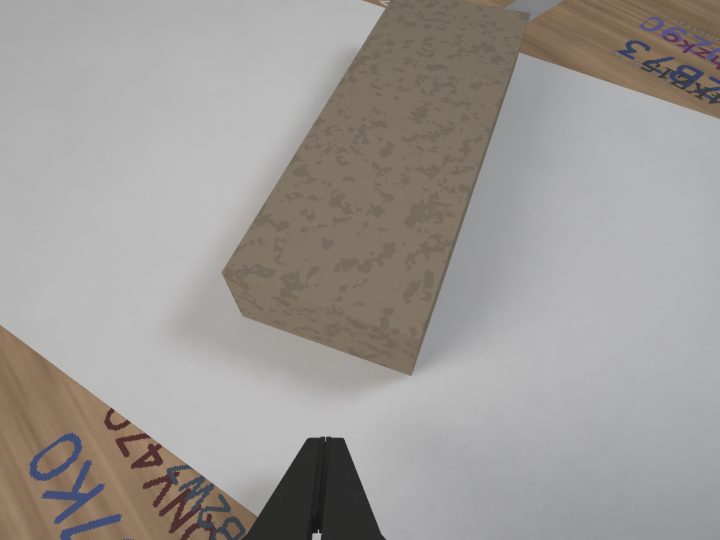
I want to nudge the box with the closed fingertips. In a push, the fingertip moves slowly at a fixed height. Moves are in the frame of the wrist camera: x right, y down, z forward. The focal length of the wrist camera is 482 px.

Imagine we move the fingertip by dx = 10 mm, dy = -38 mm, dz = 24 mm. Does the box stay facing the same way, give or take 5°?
Yes

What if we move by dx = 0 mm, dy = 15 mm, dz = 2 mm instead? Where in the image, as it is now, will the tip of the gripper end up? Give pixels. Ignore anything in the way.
[326, 497]
